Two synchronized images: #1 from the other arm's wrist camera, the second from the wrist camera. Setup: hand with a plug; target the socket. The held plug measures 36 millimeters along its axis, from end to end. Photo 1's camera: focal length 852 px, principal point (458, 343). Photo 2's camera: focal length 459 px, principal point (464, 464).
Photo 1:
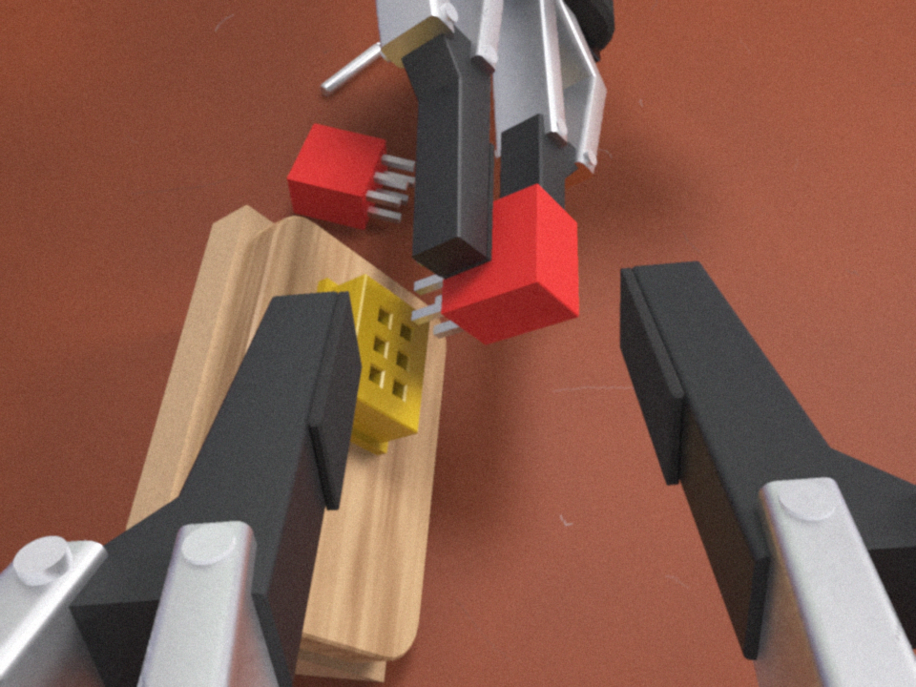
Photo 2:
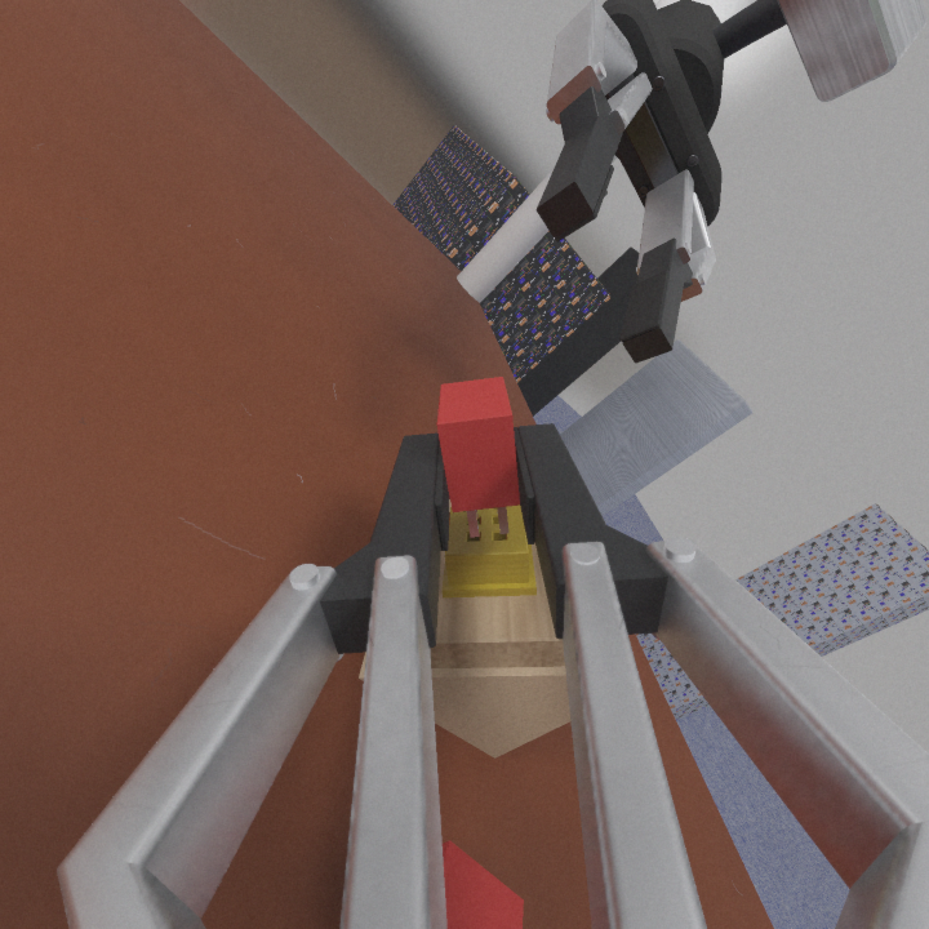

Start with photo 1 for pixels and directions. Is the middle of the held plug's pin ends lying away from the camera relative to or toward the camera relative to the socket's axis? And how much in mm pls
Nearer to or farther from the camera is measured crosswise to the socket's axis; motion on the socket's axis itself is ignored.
6.9 mm away

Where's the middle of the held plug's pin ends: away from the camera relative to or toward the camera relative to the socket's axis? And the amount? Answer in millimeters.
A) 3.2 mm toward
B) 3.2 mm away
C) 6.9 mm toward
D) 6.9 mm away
D

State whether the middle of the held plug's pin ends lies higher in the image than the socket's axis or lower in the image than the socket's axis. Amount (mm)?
9.8 mm higher

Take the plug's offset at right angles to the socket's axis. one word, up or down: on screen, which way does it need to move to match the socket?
down
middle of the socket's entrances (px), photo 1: (392, 353)

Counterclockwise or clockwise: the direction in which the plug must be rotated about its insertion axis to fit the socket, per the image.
clockwise

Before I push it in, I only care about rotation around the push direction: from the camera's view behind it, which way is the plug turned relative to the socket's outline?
Counterclockwise
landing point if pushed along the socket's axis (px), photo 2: (490, 544)
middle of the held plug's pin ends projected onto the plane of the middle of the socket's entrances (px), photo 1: (395, 309)
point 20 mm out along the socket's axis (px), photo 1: (457, 330)

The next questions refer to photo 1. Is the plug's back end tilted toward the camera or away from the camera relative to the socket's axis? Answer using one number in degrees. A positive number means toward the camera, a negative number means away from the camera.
-2

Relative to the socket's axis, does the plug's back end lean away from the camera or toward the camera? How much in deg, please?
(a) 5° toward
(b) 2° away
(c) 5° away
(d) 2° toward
b
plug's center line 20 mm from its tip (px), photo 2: (480, 454)
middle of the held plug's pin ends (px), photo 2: (488, 514)
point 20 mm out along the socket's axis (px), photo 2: (482, 466)
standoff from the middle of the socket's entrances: 10.8 mm
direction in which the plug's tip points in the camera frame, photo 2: [0.13, 0.86, 0.50]
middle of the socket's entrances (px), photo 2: (486, 519)

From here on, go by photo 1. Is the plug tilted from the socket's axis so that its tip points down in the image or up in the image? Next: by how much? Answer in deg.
2° up

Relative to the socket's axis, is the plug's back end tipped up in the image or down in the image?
down
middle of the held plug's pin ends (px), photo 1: (428, 296)
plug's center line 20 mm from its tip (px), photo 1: (497, 271)
